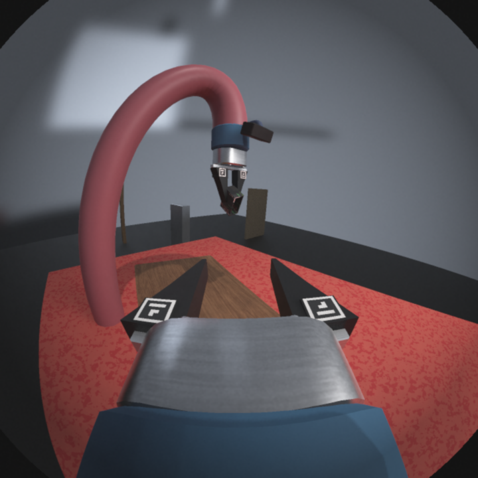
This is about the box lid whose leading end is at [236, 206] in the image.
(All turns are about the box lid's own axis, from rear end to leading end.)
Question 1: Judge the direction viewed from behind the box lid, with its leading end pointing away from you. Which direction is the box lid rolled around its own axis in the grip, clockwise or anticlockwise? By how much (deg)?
clockwise, 14°

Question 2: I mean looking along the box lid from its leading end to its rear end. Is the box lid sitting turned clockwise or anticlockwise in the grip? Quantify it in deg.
anticlockwise, 14°

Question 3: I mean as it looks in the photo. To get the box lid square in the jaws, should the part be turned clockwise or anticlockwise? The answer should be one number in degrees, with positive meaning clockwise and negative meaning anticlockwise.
14
